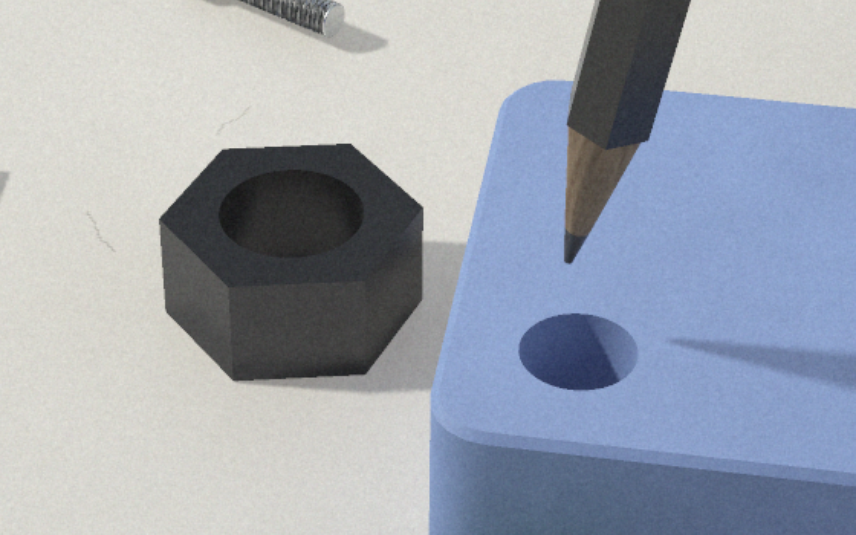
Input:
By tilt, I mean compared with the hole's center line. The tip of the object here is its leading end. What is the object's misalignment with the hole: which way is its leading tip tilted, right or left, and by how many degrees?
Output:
Left, 9 degrees
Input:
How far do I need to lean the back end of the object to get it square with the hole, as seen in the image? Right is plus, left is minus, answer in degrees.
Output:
-9°
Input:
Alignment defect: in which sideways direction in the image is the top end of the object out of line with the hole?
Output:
Right
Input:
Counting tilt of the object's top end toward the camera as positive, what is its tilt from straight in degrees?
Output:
10°
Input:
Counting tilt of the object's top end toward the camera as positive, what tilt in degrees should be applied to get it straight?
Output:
-10°
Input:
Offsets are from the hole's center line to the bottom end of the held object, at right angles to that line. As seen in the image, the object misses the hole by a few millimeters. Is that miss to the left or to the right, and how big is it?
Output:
To the left, 1.8 mm
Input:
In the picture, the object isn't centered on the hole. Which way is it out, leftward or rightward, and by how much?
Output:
Leftward, 1.8 mm
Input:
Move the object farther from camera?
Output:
No
